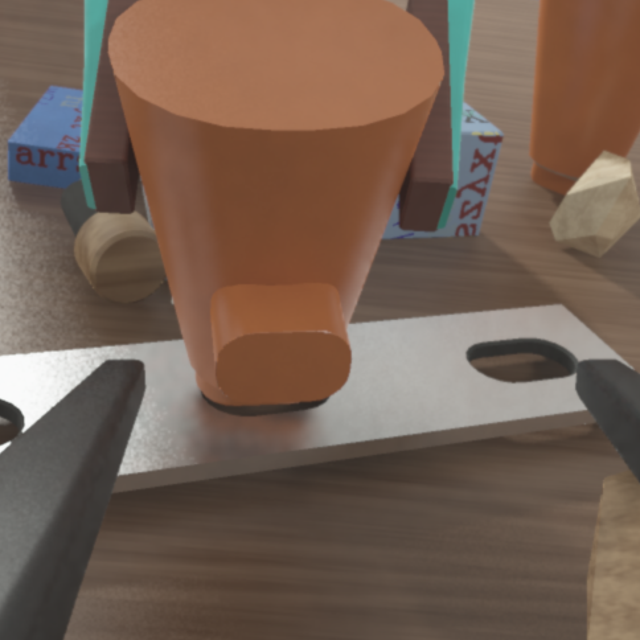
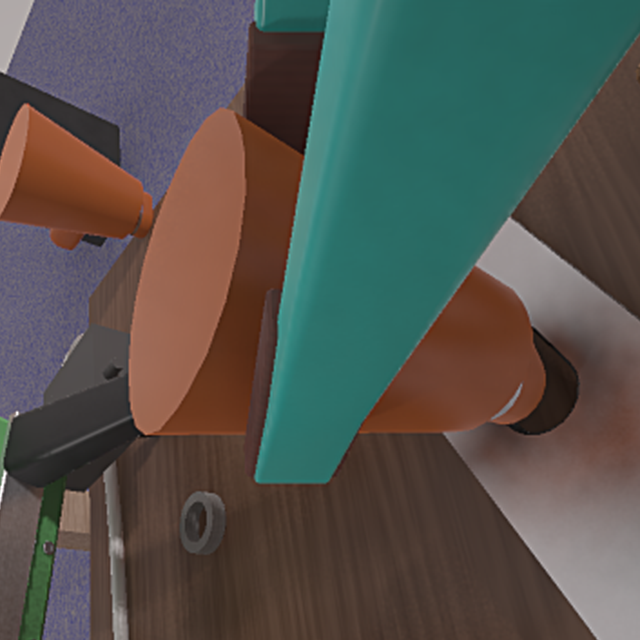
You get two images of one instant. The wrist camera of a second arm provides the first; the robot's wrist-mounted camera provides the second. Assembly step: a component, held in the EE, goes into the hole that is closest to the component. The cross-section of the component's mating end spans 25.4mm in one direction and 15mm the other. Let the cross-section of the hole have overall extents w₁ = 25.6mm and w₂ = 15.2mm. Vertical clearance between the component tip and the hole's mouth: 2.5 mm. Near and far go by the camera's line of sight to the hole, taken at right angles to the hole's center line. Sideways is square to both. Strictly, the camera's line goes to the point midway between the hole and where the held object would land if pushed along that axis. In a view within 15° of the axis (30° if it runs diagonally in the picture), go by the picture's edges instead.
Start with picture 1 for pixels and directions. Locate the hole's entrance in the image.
(266, 389)
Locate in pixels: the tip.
(258, 379)
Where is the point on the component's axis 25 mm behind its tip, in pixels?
(264, 280)
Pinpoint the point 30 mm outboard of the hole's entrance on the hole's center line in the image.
(285, 256)
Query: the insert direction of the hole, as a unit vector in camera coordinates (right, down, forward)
[-0.13, 0.84, 0.53]
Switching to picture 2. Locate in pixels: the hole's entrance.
(520, 376)
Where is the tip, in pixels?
(506, 367)
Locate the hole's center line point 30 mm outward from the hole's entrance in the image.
(418, 338)
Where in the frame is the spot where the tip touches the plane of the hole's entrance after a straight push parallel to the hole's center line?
(514, 370)
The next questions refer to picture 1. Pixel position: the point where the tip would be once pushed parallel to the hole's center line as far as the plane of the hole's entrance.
(257, 390)
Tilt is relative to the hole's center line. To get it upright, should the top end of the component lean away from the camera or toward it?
away
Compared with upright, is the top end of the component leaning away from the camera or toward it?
toward
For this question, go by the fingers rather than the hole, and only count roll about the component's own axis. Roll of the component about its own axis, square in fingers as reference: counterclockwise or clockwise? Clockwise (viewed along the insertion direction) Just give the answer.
Counterclockwise
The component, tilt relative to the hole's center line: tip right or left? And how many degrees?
4 degrees right
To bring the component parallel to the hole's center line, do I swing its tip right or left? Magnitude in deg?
4 degrees left
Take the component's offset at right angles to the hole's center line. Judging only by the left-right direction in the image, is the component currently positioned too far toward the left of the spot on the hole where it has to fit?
Yes
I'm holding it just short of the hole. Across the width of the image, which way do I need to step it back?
To the right.
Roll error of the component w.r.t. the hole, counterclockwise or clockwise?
Clockwise
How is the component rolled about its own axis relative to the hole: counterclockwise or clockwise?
Clockwise
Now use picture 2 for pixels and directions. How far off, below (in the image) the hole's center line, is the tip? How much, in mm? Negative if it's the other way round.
-1
